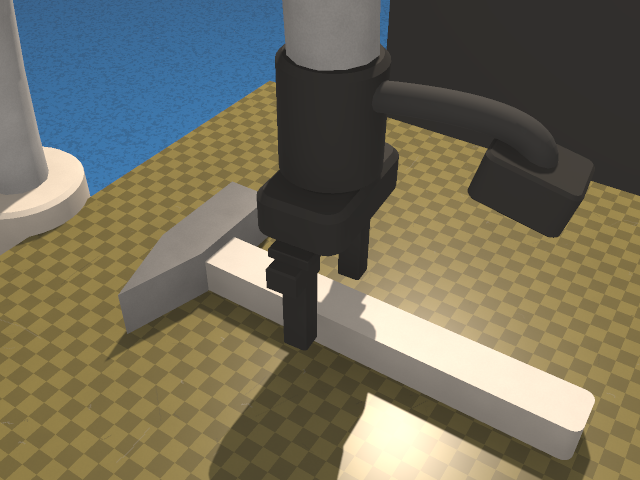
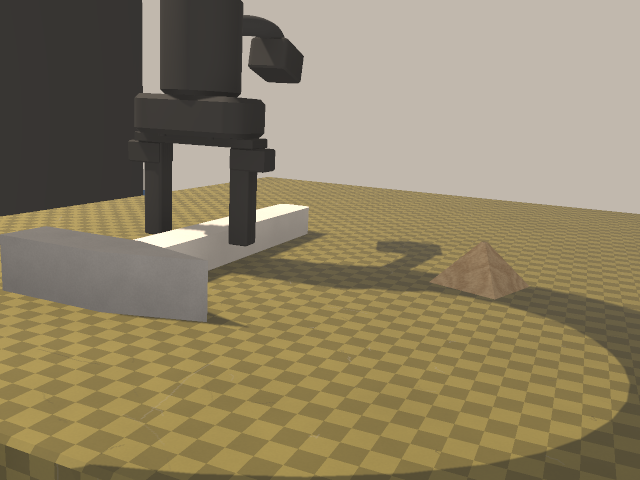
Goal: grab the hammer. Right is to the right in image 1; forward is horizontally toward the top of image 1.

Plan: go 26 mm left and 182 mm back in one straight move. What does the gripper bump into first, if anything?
The hammer
